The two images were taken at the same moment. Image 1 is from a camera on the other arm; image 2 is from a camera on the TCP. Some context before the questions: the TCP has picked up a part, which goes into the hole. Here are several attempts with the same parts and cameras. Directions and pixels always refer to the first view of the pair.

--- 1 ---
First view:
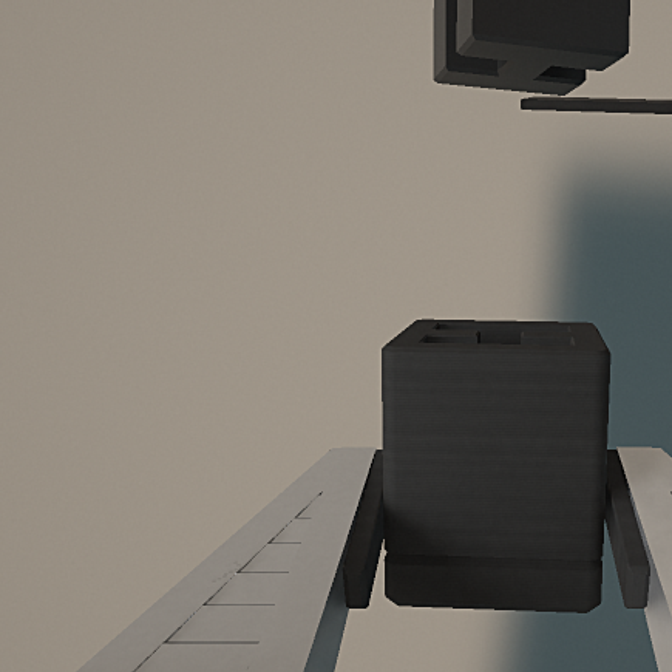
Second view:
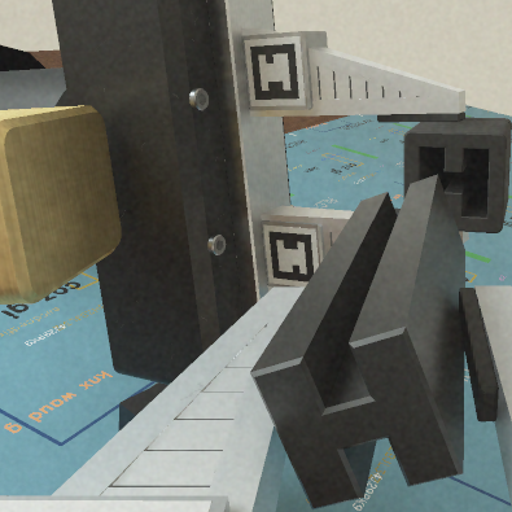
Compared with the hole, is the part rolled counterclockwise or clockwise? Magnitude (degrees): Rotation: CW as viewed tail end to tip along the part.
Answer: counterclockwise, 21°

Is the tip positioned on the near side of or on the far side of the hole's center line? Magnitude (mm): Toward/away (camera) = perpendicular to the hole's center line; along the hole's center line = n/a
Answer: near side, 4 mm

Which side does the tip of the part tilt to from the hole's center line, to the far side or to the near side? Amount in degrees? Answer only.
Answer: near side, 6°

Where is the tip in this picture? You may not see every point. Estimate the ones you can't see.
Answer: (524, 71)

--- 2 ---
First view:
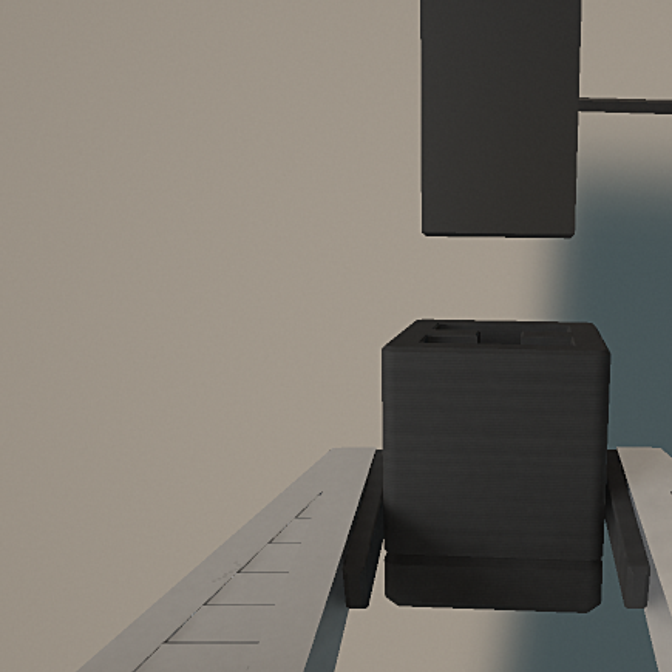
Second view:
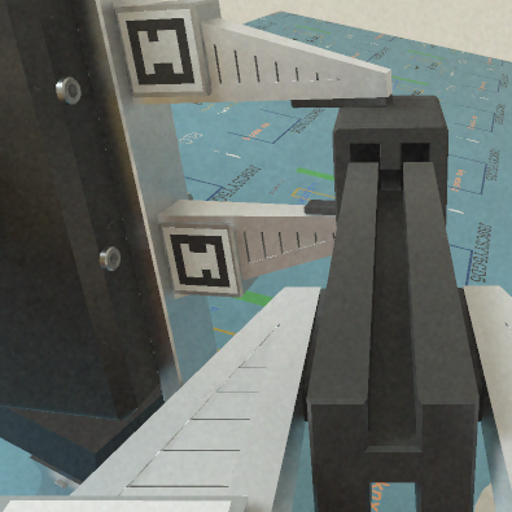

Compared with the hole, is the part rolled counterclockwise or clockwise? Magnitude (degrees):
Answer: 0°

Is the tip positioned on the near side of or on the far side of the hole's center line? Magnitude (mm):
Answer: 0 mm

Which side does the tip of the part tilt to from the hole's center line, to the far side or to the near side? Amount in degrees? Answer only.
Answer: 0°

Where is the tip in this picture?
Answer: (501, 236)

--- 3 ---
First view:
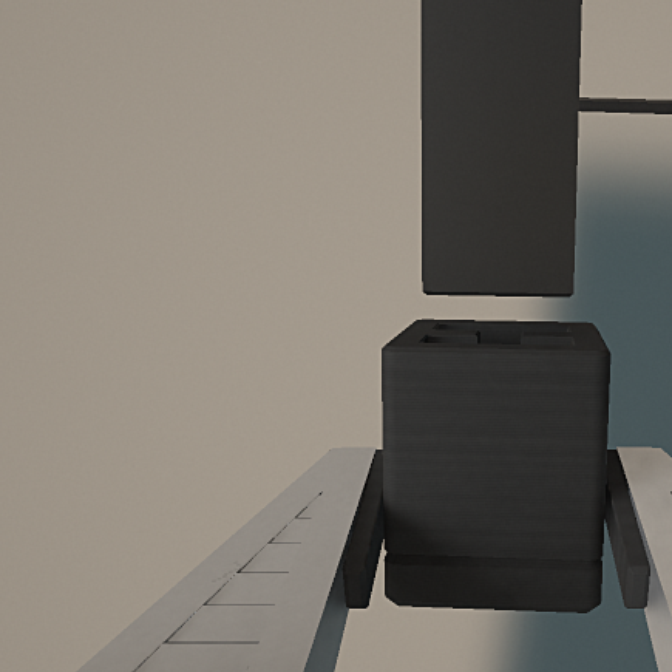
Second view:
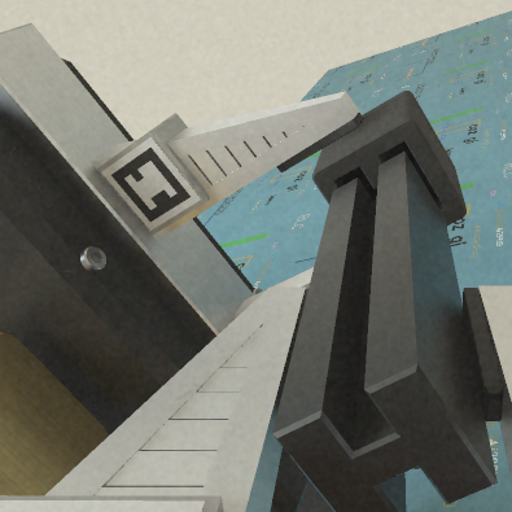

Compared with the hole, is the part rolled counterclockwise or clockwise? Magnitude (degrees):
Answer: 0°

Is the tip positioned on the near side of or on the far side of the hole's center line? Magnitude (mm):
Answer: 0 mm

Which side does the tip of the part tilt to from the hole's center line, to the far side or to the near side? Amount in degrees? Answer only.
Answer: 0°

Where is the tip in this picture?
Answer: (501, 290)
